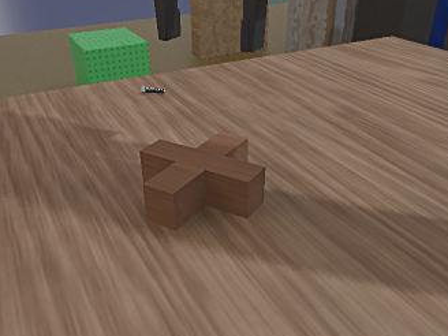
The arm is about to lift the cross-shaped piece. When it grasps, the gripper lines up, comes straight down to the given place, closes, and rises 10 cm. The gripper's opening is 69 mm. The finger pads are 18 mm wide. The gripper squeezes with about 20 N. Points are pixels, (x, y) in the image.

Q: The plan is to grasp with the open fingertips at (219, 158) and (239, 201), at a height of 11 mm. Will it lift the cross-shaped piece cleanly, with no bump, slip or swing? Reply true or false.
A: false
